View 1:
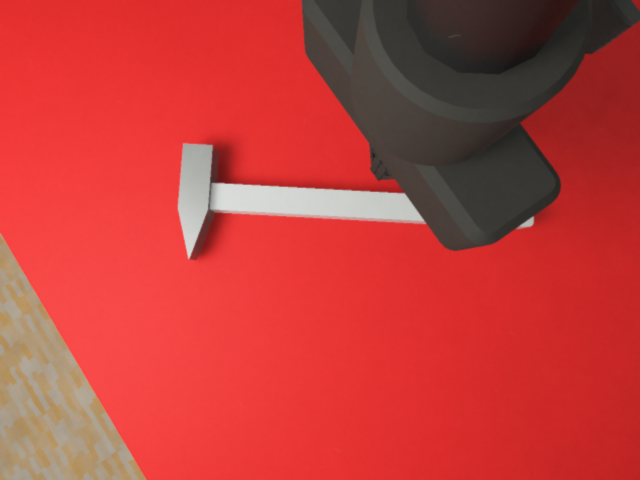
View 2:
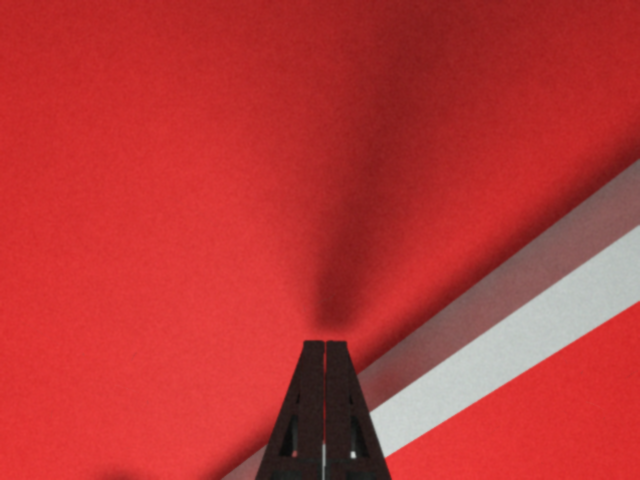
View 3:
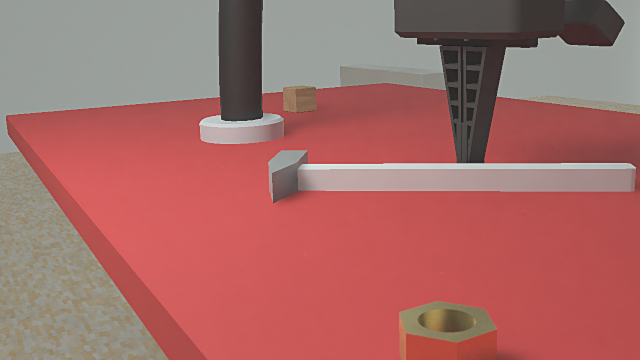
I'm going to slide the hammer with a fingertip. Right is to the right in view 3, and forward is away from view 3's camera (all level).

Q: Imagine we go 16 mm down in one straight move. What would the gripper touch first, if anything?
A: The table
